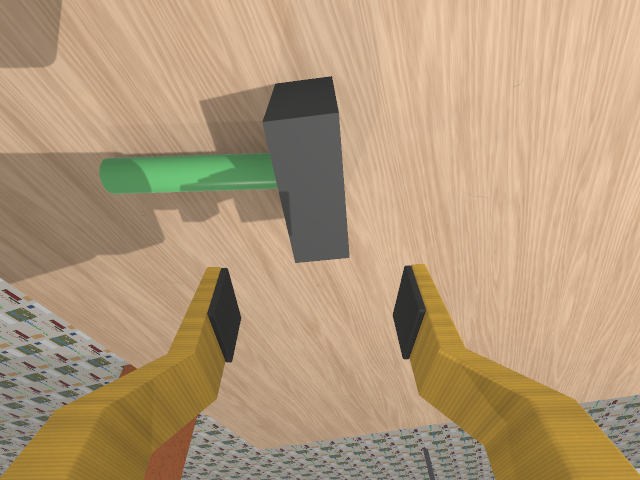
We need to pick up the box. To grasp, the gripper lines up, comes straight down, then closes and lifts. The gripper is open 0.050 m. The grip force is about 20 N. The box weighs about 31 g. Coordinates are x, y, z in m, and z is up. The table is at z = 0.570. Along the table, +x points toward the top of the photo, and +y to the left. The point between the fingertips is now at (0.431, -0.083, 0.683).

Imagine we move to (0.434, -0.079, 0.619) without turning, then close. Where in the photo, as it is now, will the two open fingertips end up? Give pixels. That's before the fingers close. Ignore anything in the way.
(251, 179) and (360, 178)

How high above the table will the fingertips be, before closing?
0.049 m

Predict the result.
It's held firmly, and lifts cleanly.
